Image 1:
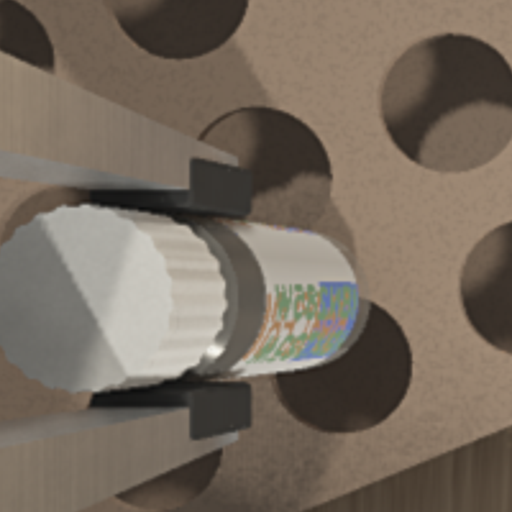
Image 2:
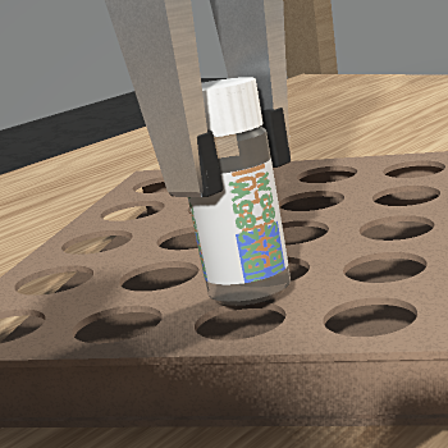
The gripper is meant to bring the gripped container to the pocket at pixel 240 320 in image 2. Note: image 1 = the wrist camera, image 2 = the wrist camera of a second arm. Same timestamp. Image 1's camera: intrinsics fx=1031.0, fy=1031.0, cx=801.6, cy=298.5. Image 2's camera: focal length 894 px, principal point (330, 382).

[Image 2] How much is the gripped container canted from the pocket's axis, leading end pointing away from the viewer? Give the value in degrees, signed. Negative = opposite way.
-4

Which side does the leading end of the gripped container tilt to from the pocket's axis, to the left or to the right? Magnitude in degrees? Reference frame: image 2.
Right, 1°

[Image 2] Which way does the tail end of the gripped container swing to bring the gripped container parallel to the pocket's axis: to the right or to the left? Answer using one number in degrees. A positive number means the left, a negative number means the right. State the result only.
-1

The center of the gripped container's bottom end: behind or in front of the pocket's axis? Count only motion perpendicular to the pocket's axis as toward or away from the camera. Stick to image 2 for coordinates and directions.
Behind

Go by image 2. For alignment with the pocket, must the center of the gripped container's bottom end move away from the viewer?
No
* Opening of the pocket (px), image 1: (340, 364)
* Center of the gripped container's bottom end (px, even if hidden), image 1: (306, 298)
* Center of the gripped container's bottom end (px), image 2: (250, 292)
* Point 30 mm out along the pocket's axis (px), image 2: (223, 219)
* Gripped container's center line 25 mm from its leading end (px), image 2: (235, 210)
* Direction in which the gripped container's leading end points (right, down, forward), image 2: [0.14, 0.90, 0.41]
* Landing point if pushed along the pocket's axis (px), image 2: (251, 301)
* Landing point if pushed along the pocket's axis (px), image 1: (313, 298)

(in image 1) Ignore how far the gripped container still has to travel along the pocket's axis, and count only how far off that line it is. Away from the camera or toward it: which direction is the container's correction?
Toward the camera.

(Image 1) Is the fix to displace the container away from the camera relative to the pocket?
No
